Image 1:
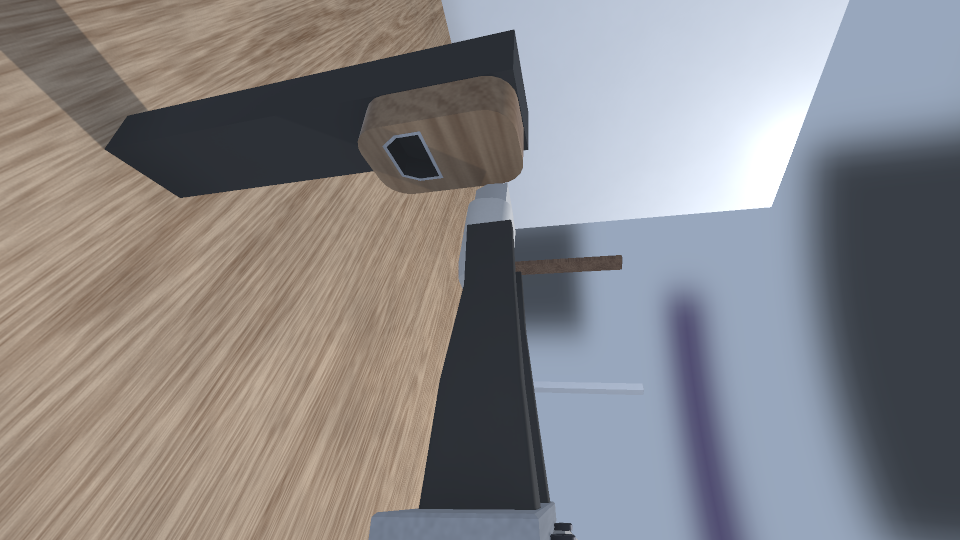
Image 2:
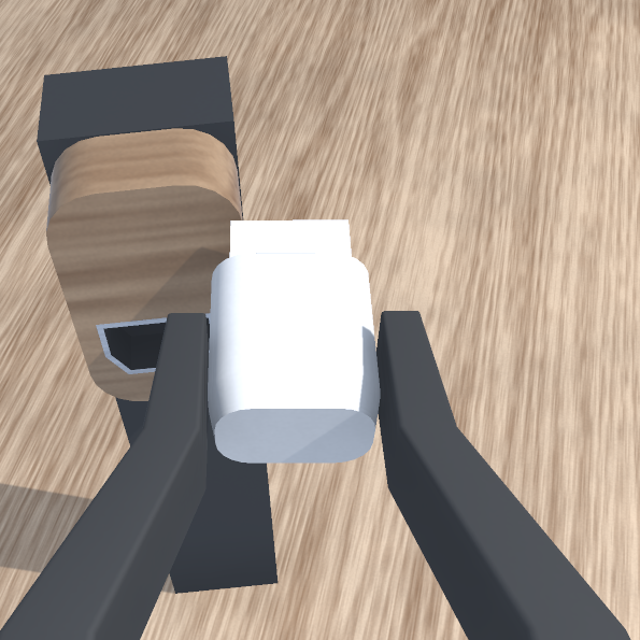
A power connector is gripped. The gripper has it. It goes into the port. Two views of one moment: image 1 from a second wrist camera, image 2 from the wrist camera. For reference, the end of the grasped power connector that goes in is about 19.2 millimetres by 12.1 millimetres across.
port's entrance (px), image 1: (412, 159)
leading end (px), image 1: (495, 201)
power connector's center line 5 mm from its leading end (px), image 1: (493, 211)
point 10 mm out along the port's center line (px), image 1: (407, 182)
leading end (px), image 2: (288, 246)
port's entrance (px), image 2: (160, 345)
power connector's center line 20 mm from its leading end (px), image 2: (291, 337)
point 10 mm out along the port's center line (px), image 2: (161, 385)
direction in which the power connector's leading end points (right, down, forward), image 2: [0.00, -0.82, 0.57]
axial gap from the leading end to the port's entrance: 2.0 mm
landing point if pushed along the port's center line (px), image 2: (287, 238)
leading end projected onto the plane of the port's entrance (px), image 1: (495, 196)
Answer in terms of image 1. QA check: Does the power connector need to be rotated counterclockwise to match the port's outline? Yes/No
Yes
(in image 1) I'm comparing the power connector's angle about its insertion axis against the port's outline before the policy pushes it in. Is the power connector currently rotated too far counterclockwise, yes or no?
No.
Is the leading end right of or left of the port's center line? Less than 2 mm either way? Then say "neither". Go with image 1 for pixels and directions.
right
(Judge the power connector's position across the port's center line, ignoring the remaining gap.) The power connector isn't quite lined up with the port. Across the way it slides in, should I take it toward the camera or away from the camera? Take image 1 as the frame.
toward
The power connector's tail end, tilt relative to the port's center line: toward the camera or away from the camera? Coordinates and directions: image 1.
toward
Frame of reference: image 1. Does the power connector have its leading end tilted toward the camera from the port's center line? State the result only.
no
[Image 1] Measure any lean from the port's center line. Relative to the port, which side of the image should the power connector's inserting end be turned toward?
Left
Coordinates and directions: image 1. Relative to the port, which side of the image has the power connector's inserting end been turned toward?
Right
